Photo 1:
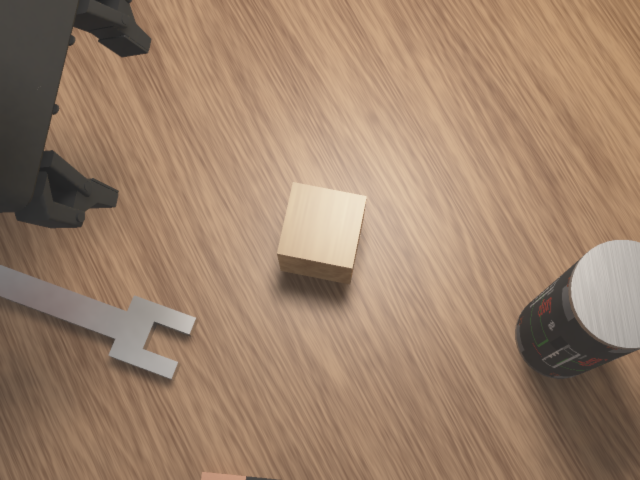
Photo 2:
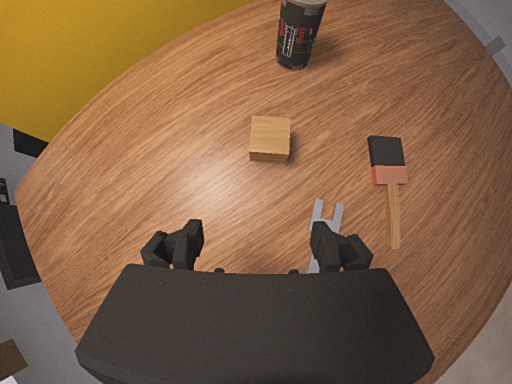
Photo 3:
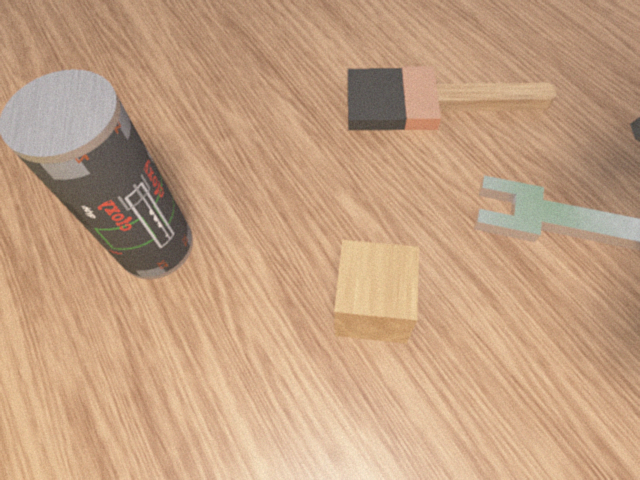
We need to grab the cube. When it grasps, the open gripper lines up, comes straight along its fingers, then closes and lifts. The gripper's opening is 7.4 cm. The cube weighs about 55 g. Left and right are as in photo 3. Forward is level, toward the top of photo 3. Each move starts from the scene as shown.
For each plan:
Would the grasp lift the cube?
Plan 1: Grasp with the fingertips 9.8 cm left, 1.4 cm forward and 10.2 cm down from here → Yes
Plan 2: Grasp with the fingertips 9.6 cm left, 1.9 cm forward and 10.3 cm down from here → Yes
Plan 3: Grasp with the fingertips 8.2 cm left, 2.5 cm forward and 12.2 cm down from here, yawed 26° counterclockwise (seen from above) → No
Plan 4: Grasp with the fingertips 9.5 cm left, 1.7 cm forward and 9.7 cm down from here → Yes
